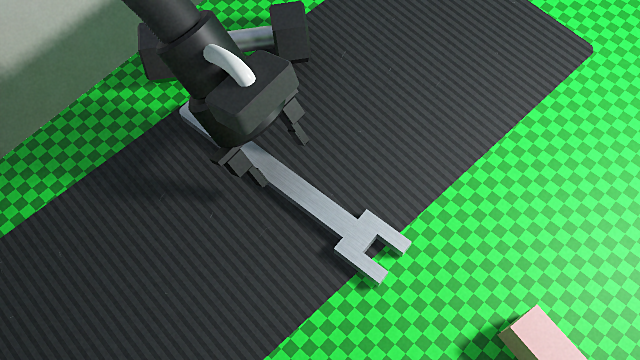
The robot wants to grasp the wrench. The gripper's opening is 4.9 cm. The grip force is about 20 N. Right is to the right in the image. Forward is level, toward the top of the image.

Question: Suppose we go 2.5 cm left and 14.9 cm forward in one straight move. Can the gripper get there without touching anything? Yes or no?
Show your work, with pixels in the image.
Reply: Path of the gripper's tip: [283, 163] to [263, 37]
Height above the table: 3.3 cm to 3.3 cm
After 8.4 cm, a finger hits the dumbbell at [275, 31].
Answer: No
